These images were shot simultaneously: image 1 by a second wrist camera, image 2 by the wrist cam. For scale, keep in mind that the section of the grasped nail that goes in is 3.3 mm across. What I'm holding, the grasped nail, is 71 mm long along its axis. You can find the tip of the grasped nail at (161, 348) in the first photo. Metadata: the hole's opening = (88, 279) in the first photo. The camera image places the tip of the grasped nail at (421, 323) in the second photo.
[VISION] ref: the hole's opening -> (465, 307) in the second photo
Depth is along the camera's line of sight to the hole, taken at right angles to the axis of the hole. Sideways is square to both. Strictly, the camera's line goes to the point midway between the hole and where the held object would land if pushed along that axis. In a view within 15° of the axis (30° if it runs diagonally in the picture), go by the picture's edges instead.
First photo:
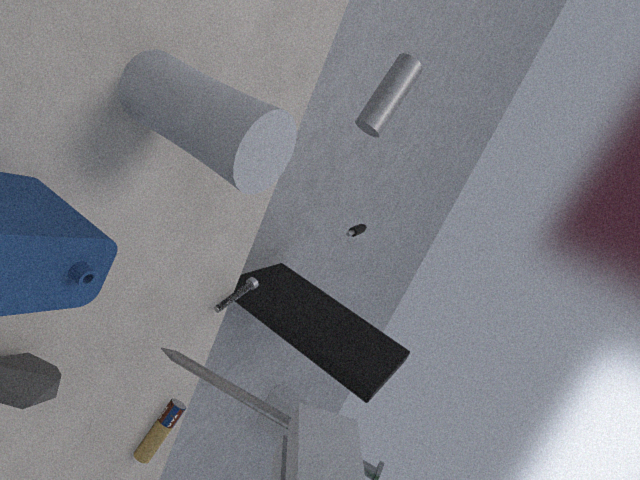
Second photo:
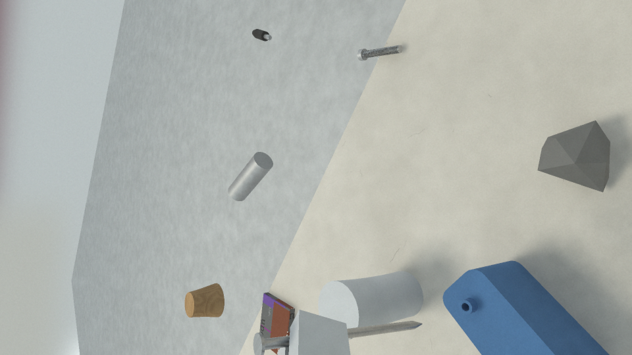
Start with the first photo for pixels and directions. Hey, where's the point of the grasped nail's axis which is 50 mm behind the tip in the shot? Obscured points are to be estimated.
(307, 434)
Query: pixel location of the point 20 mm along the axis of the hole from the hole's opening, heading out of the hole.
(125, 313)
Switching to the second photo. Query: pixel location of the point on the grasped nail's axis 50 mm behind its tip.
(316, 337)
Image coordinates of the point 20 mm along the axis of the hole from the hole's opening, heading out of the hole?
(443, 315)
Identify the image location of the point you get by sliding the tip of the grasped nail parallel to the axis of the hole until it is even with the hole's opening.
(466, 307)
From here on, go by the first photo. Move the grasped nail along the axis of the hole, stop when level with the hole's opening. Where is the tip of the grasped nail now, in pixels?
(86, 280)
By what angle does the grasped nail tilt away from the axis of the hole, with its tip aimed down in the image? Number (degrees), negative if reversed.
10
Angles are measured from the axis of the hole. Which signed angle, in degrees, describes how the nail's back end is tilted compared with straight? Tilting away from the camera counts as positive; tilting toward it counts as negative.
+5°
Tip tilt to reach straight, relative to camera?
5° away from the camera.
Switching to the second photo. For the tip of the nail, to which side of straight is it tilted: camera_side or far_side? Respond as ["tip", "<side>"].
["tip", "camera_side"]
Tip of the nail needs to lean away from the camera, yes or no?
Yes
